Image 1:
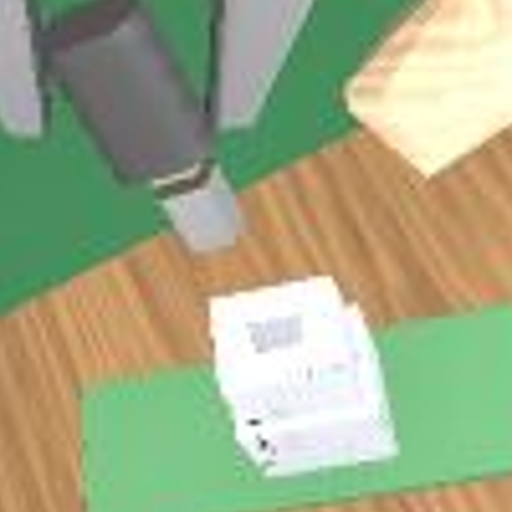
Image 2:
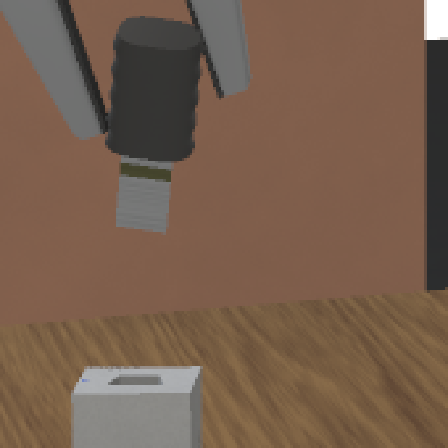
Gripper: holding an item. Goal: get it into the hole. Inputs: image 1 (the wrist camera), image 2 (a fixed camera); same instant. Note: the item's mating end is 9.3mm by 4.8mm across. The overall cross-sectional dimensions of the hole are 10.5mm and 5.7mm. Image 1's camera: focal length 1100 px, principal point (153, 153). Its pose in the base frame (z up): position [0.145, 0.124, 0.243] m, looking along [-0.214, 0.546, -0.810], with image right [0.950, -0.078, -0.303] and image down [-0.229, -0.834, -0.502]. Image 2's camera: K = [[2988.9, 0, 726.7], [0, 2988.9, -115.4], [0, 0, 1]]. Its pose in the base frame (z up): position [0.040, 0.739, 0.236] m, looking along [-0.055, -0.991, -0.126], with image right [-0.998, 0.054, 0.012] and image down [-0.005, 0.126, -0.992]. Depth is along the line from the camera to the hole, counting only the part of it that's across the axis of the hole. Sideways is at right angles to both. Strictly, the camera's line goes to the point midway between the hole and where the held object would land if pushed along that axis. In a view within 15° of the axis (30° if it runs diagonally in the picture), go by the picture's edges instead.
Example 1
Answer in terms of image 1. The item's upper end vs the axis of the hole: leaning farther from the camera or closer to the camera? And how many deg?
Farther, 21 degrees
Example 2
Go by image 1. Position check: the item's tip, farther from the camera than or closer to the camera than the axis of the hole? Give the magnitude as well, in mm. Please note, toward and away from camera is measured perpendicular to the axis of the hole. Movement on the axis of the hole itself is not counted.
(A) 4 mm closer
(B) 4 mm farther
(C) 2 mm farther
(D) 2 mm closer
B
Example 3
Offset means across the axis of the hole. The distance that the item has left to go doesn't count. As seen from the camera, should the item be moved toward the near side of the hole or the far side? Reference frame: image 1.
near
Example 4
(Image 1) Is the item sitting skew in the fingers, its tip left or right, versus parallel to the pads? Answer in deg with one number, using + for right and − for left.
25
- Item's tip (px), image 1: (215, 236)
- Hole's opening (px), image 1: (276, 333)
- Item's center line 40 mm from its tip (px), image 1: (87, 21)
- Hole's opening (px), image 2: (137, 380)
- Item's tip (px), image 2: (143, 222)
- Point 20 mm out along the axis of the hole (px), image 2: (136, 274)
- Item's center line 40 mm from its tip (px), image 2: (159, 33)
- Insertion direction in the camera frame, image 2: [-0.01, 0.99, 0.13]
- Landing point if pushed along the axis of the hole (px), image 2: (145, 385)
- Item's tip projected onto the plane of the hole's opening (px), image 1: (262, 317)
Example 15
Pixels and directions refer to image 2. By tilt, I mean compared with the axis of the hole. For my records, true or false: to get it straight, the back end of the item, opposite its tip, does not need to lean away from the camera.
False
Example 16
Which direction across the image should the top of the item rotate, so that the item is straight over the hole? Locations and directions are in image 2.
Left
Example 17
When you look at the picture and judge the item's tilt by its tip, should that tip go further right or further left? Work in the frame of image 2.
The tip should go further right.
